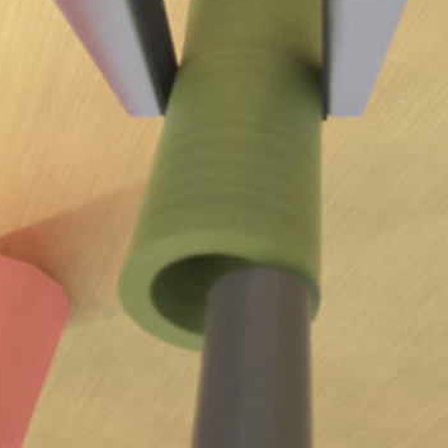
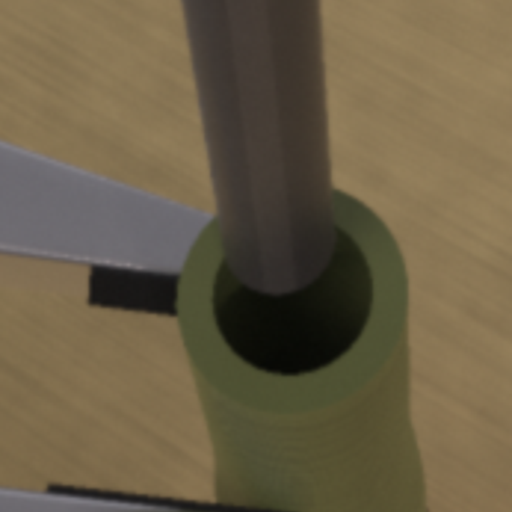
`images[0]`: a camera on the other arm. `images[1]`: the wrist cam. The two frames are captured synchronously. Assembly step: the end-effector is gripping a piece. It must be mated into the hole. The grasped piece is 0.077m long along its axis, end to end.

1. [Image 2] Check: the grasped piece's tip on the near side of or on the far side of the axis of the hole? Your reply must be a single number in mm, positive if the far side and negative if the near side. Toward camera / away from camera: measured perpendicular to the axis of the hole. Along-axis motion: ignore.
4.3

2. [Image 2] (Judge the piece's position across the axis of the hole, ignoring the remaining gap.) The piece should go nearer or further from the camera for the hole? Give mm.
Nearer, 4.3 mm.

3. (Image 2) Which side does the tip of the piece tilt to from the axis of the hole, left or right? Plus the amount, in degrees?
1° left

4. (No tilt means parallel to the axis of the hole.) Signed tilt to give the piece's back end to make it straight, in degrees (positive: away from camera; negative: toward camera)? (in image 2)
-2°

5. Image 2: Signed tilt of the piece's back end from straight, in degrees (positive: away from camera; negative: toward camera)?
+2°
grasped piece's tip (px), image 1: [259, 299]
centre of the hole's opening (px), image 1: [220, 298]
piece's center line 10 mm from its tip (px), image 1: [254, 402]
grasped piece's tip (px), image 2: [279, 238]
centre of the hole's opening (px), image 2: [292, 292]
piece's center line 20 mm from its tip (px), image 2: [265, 122]
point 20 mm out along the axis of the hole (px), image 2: [278, 188]
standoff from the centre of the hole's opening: 1.3 mm
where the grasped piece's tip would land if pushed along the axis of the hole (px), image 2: [280, 245]
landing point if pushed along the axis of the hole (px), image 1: [260, 288]
